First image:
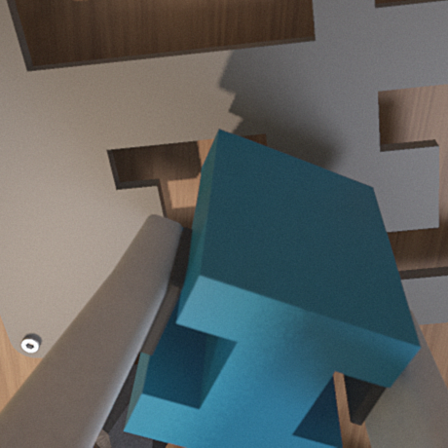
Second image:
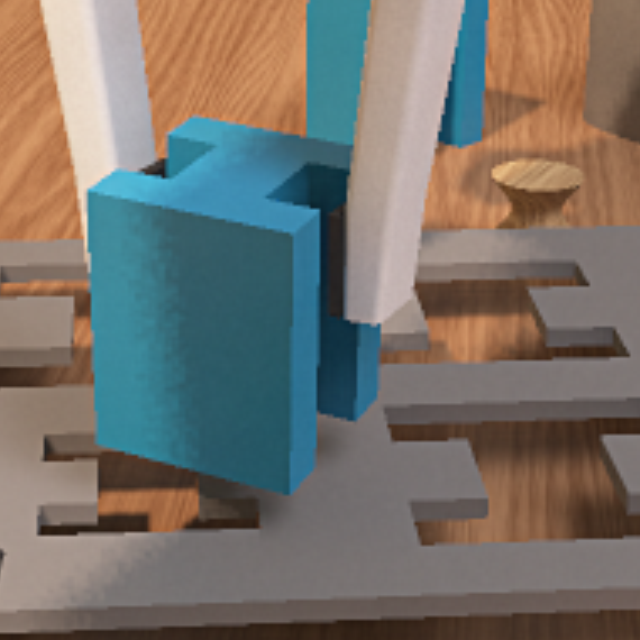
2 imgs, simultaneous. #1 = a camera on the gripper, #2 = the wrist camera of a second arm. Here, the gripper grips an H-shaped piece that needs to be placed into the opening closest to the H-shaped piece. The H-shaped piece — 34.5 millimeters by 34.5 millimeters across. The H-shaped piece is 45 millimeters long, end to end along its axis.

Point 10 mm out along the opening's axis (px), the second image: (146, 425)
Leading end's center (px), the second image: (240, 420)
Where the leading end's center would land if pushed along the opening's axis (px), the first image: (264, 200)
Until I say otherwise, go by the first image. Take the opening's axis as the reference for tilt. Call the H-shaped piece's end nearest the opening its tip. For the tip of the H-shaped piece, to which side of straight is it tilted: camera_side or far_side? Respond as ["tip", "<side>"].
["tip", "camera_side"]
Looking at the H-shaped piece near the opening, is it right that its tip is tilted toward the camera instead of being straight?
Yes
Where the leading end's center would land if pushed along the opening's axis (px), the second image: (240, 472)
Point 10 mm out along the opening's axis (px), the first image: (193, 234)
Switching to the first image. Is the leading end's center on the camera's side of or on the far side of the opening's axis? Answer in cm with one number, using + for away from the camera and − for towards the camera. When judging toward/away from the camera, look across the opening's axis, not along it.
-0.46
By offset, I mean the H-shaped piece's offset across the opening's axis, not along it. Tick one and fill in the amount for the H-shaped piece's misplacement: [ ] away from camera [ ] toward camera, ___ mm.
Toward camera, 4.6 mm
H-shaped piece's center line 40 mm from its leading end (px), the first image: (265, 368)
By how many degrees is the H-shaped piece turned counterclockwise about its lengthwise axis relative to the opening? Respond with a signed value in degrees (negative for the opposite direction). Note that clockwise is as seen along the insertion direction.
-30
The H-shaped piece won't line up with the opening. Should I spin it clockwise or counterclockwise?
Spin it 30° counterclockwise.
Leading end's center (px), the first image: (264, 222)
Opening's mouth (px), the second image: (147, 479)
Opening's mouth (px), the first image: (198, 211)
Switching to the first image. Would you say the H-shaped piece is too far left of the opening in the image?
No
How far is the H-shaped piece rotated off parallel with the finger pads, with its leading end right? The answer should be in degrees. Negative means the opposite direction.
-3
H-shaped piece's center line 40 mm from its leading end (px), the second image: (240, 197)
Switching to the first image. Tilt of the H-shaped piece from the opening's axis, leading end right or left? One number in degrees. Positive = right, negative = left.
-1
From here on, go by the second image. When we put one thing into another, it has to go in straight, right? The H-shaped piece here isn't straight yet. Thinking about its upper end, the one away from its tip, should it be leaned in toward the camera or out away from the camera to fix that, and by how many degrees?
Out away from the camera, 4 degrees.
